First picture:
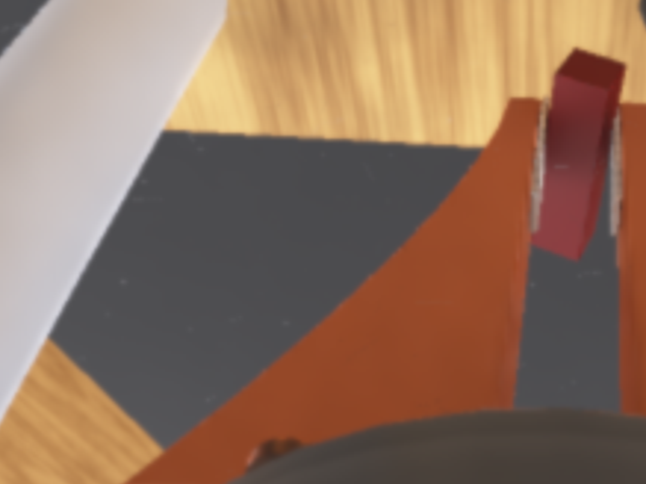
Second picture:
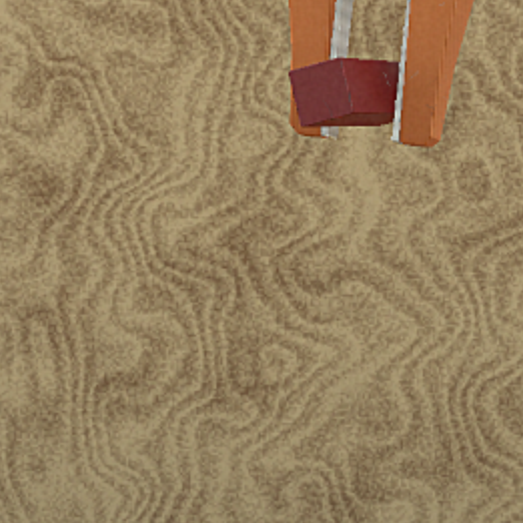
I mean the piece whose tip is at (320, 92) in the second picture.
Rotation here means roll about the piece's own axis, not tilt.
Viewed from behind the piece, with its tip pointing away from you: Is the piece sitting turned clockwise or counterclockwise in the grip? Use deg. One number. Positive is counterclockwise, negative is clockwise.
-19.1
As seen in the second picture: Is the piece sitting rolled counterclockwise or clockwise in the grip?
Counterclockwise
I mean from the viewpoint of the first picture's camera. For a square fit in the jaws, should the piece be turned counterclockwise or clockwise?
Counterclockwise
